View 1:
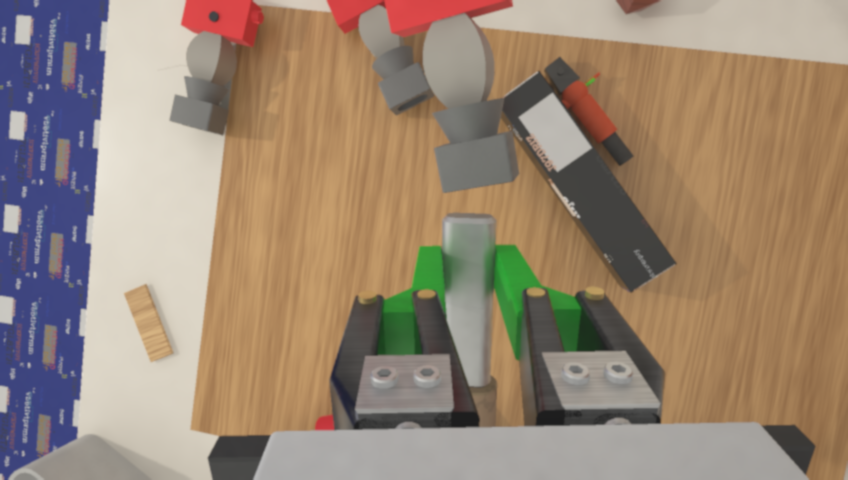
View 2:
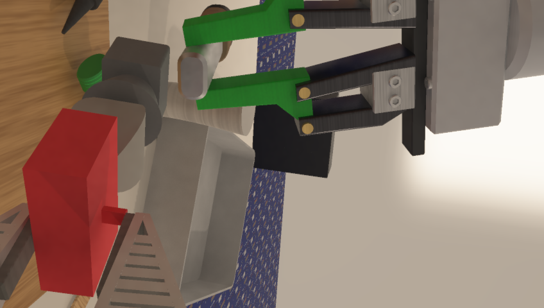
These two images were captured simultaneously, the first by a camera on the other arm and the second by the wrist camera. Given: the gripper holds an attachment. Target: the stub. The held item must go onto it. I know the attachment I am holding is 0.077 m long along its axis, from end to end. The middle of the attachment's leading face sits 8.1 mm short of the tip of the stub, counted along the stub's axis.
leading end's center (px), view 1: (481, 183)
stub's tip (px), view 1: (469, 215)
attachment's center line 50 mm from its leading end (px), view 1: (454, 33)
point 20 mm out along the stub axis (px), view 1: (470, 153)
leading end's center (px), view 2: (142, 73)
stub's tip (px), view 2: (191, 77)
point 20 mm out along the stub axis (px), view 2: (182, 95)
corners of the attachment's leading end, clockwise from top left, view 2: (115, 35), (170, 45), (166, 108), (116, 99)
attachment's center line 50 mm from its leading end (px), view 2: (97, 164)
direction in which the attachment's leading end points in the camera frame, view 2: [0.03, -0.60, 0.80]
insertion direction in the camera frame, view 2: [0.01, -0.43, 0.90]
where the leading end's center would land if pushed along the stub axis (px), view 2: (147, 67)
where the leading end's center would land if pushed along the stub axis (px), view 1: (481, 206)

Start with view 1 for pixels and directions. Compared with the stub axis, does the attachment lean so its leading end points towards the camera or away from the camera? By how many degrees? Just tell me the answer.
towards, 1°

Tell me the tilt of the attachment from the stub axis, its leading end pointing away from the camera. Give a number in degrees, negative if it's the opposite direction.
-1

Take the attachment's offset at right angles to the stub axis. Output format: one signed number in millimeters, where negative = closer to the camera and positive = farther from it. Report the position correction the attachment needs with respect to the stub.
-15.4

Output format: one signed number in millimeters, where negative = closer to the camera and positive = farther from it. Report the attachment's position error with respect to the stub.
15.4

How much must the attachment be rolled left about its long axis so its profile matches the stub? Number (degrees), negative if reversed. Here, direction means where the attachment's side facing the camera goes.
-7

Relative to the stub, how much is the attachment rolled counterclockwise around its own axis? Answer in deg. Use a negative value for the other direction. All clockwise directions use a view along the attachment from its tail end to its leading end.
-7

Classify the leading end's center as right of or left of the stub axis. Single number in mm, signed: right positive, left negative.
+4.0

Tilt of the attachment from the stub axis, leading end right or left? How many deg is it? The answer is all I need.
right, 12°

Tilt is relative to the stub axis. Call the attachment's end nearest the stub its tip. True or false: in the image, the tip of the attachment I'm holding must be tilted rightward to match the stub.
False

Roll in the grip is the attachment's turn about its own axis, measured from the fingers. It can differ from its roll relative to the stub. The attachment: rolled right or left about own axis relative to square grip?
left

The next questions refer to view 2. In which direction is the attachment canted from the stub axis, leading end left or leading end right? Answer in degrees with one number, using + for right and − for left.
+1
